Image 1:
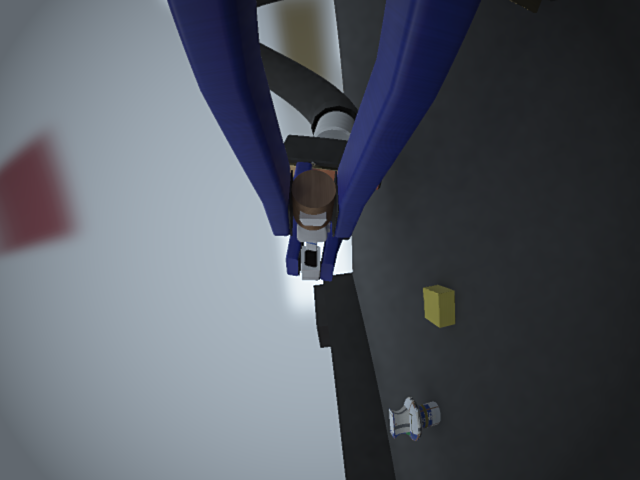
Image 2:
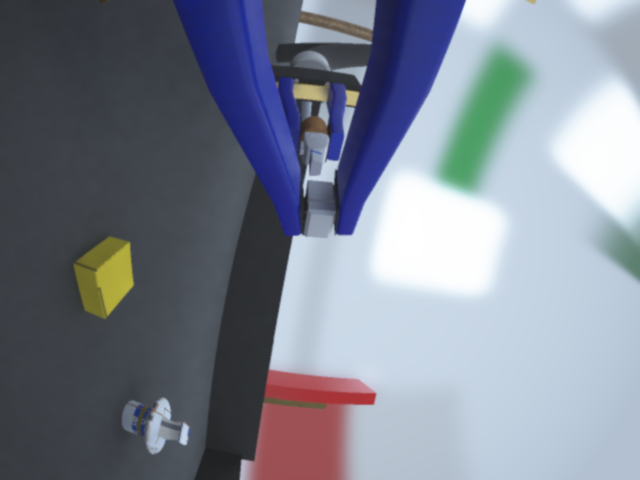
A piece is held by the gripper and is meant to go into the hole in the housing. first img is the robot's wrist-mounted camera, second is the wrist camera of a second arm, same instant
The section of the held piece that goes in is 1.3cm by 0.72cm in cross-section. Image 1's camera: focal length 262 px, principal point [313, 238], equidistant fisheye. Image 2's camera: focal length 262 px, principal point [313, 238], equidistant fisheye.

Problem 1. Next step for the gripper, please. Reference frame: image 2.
It's lined up and straight, so guide it straight in.
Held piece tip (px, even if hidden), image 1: [311, 242]
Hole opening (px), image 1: [310, 257]
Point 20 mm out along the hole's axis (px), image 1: [311, 245]
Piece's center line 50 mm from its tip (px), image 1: [313, 194]
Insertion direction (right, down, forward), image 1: [-0.02, 0.47, 0.88]
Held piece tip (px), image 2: [316, 168]
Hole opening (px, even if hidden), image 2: [317, 194]
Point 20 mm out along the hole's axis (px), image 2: [316, 173]
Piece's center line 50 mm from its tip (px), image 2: [313, 132]
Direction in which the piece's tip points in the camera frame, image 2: [0.03, 0.77, -0.63]
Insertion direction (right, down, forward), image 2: [0.03, 0.77, -0.63]
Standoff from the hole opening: 24.4 mm
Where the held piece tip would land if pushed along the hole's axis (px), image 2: [317, 194]
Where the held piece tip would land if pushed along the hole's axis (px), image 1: [310, 257]
